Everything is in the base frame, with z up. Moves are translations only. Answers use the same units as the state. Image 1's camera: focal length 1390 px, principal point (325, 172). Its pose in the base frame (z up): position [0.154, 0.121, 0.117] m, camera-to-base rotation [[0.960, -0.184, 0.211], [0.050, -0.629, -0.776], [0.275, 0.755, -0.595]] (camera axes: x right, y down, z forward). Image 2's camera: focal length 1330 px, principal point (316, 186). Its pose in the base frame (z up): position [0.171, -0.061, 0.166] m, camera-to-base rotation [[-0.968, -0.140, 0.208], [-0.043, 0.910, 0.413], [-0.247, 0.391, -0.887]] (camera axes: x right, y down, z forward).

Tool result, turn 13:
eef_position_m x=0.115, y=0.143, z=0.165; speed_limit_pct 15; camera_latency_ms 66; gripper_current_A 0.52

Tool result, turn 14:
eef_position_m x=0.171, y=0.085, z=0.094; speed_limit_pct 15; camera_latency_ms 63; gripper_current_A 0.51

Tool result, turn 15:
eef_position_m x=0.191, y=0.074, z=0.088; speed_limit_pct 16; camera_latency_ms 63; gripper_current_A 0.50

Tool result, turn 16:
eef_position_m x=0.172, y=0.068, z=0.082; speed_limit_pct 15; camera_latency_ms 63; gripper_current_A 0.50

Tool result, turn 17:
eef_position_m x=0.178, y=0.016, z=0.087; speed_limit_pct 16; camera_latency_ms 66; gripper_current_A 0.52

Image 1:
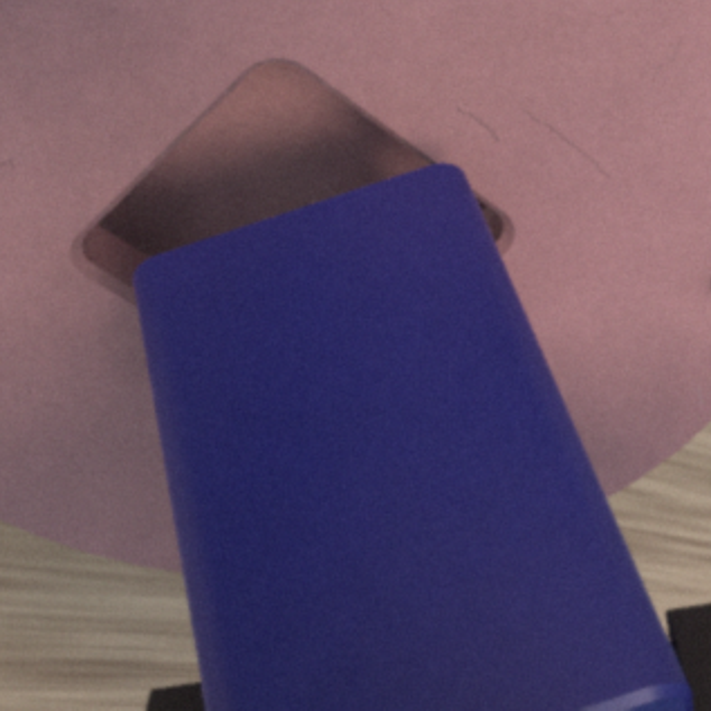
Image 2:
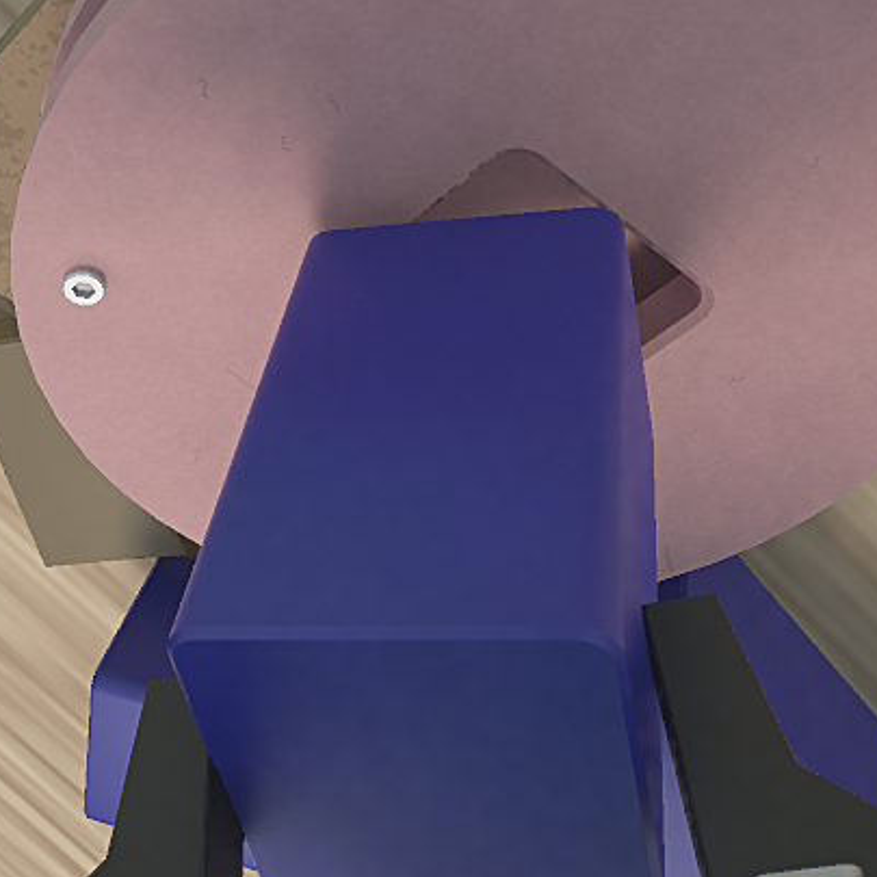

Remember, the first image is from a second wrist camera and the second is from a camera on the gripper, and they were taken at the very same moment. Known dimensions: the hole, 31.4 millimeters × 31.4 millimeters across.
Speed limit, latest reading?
16%
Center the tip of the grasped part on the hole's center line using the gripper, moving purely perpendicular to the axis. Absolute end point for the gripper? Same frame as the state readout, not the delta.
x=0.175, y=0.018, z=0.085
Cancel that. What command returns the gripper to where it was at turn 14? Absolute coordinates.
x=0.171, y=0.085, z=0.094
